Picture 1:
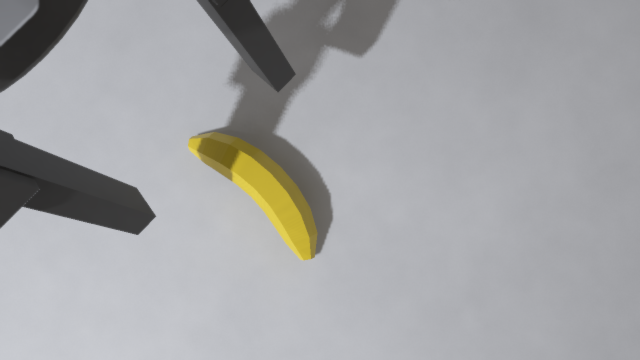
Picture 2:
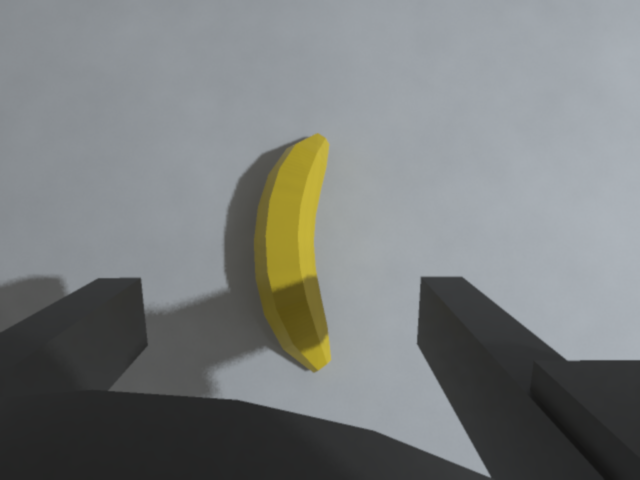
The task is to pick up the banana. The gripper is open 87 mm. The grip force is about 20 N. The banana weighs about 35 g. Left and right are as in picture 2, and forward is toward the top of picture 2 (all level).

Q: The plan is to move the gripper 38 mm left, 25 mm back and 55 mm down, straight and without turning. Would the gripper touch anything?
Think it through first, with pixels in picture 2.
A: Path of the gripper's tip: (282, 309) to (206, 371)
Height above the table: 50 mm to -4 mm
After 55 mm, a finger hits the banana at (327, 364).
Answer: Yes
